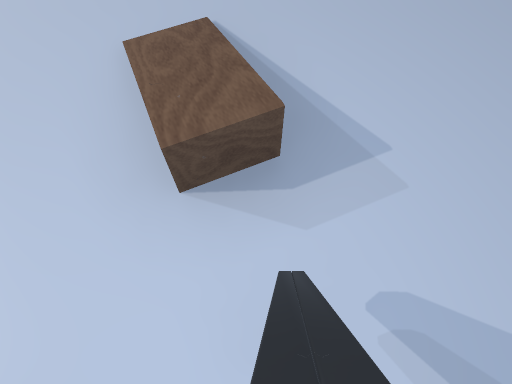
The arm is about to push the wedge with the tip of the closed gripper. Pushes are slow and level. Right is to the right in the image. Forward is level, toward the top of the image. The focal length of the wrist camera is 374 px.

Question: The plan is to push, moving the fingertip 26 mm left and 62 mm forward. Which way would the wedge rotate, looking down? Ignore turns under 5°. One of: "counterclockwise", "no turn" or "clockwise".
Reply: no turn
